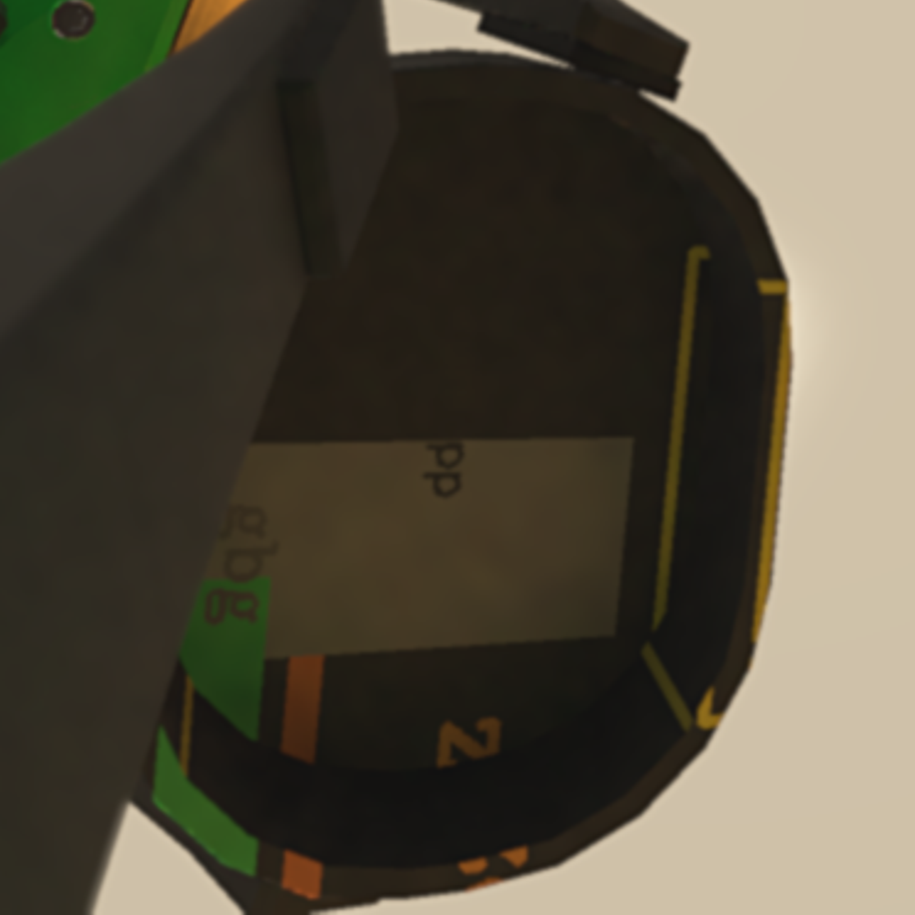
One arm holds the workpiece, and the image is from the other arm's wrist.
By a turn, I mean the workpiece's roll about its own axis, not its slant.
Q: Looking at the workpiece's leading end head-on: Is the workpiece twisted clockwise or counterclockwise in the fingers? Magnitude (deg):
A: counterclockwise, 15°
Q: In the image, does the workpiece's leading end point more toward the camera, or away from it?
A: toward
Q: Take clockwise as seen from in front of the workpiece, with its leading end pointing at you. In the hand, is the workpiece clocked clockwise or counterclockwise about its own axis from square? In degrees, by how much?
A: counterclockwise, 15°
